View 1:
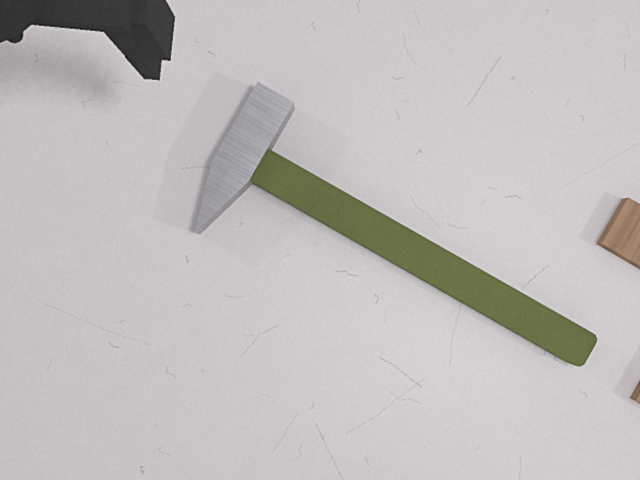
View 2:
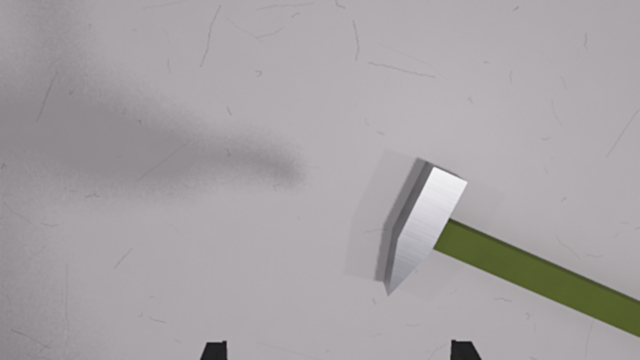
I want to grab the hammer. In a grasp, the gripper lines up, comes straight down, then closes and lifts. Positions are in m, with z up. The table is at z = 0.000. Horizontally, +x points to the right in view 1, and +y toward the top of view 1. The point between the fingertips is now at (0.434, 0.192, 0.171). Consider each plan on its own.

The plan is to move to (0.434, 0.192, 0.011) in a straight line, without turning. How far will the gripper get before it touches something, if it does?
All the way

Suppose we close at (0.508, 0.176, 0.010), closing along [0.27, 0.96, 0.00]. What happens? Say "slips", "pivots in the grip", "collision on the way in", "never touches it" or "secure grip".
secure grip

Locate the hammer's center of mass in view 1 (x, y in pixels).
(269, 165)

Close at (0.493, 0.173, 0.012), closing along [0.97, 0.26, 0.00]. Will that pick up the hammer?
Yes
